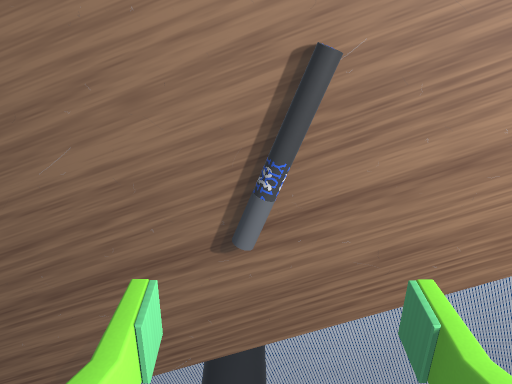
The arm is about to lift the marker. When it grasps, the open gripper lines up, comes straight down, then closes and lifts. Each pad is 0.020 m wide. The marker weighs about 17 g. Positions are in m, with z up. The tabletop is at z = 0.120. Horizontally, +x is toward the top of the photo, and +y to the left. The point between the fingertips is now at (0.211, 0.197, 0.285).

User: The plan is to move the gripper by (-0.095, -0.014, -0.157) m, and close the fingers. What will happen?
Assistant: The fingers miss it, and close on air.

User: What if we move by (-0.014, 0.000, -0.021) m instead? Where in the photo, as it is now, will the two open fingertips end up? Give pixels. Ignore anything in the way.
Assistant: (175, 299) and (378, 299)

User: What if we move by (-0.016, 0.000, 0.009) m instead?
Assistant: (159, 370) and (404, 370)

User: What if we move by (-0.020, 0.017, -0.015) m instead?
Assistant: (123, 324) and (330, 324)

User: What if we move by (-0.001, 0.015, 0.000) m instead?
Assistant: (109, 310) and (351, 311)

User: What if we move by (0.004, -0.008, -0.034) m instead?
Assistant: (199, 234) and (397, 235)

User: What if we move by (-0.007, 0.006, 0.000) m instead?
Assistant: (144, 325) and (381, 325)

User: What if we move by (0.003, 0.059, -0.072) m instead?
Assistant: (55, 194) and (219, 194)

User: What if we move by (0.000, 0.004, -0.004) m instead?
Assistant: (148, 299) and (385, 299)
